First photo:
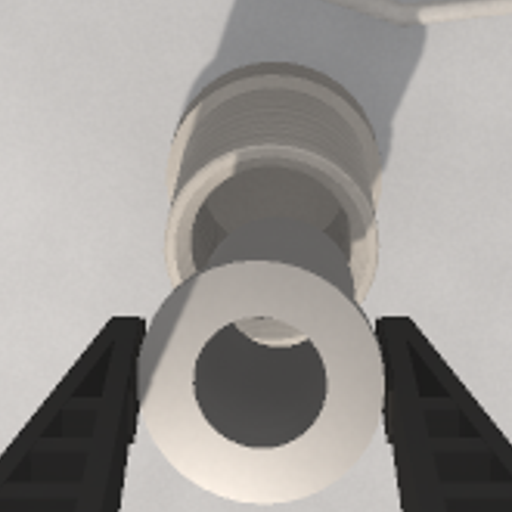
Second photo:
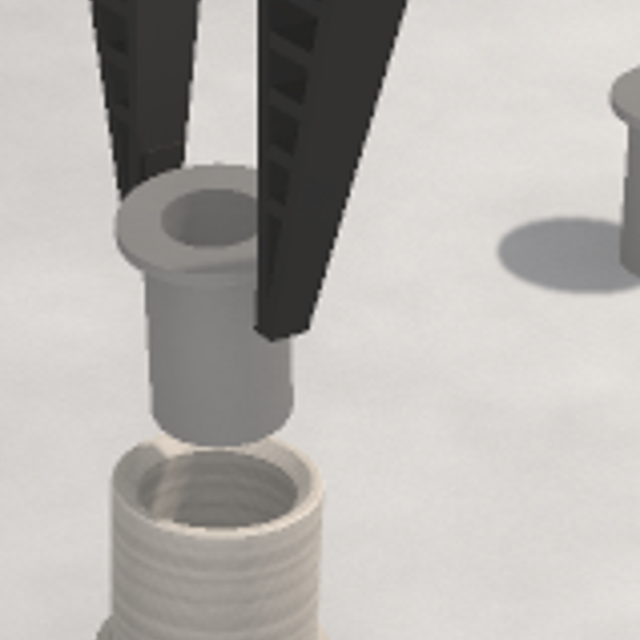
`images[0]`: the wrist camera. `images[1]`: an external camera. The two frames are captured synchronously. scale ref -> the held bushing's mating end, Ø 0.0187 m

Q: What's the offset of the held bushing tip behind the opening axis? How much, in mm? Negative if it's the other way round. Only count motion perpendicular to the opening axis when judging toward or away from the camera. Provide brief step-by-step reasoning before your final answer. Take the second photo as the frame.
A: The second photo: tip at (222, 405), opening at (217, 479)
The first photo: tip at (278, 291), opening at (271, 249)
Let g be the gap along the axis, d the offset away from the second photo's camera, and s the offset to the right in the second photo
s ≈ 0.4 mm
In the second photo it looks 9.7 mm out along the axis: 0.86 g + 0.52 d = 9.7
In the first photo it looks 1.1 mm across the axis (right is positive): 0.83 d - 0.56 s = 1.1
Solving: g = 10.3 mm, d = 1.6 mm
Final answer: 1.6

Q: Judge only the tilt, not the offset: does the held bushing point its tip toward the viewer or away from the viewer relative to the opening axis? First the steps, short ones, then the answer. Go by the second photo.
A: Tip at (222, 405)
20 mm back along its center line: (216, 280)
If it were straight, that would be at (225, 271)
The difference has a component of 8.0 px toward the viewer
At about 3.68 px/mm, that's 8.0 / 3.68 = 2.2 mm
Its tail end leans asin(2.2 / 20) = 6° that way, so its tip points away from the viewer
Final answer: away

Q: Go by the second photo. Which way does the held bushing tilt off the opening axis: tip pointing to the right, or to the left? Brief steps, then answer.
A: Tip at (222, 405)
20 mm back along its center line: (216, 280)
If it were straight, that would be at (225, 271)
The difference has a component of 9.1 px to the left
At about 7.76 px/mm, that's 9.1 / 7.76 = 1.2 mm
Its tail end leans asin(1.2 / 20) = 3° that way, so its tip points to the right
Final answer: right
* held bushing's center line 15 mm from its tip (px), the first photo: (269, 333)
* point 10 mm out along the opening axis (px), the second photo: (219, 413)
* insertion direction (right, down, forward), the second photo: [-0.01, 0.87, 0.49]
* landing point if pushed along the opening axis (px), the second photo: (220, 473)
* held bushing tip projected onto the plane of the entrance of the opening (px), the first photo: (279, 258)

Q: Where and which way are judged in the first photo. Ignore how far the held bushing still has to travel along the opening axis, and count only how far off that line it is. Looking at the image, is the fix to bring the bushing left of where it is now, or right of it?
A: The fix is to bring it left.
